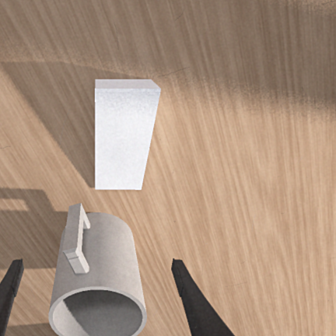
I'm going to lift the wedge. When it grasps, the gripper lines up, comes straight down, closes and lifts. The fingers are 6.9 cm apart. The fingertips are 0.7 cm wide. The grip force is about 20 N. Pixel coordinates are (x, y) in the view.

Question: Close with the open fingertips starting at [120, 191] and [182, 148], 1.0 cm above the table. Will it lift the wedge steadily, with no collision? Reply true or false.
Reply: false
